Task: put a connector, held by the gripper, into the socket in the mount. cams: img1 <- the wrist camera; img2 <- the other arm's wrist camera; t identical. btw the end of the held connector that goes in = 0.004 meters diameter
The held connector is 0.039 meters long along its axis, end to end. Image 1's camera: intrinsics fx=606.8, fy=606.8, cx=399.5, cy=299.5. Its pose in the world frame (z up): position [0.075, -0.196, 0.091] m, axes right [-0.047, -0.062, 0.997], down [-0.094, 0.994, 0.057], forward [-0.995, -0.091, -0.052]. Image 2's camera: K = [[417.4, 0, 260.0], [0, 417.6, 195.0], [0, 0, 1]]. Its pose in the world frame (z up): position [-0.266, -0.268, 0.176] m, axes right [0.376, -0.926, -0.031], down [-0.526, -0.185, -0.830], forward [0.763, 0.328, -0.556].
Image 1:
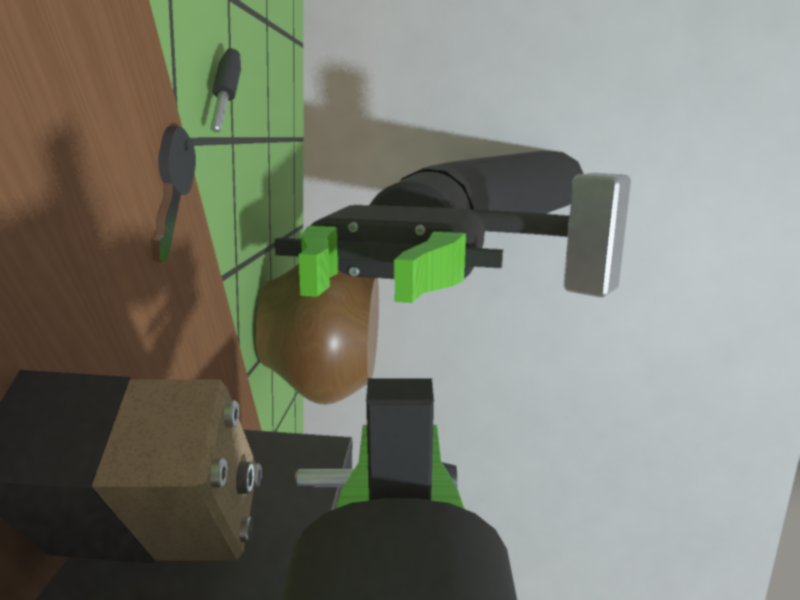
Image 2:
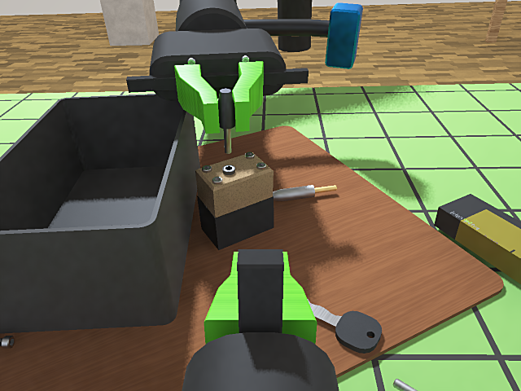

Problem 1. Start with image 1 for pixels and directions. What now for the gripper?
It's lined up and straight, so slide it straight in.

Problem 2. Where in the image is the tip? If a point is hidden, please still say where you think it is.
[296, 477]

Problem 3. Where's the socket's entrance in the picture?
[250, 477]

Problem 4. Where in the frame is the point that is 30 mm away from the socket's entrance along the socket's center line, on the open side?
[375, 477]

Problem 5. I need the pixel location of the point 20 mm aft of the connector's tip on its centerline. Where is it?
[379, 477]

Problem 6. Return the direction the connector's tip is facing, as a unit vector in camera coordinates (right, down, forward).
[-1.00, 0.00, 0.00]

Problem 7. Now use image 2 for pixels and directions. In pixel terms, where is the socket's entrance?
[228, 168]

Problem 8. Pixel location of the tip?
[228, 152]

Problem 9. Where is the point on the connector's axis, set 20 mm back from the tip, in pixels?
[226, 122]

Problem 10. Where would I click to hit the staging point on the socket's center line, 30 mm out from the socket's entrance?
[226, 123]

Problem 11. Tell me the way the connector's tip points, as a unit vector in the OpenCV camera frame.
[-0.01, 0.79, 0.61]

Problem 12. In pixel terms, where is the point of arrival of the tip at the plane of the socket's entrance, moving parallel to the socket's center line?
[228, 168]

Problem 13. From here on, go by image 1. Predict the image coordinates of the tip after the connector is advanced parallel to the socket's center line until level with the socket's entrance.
[250, 477]
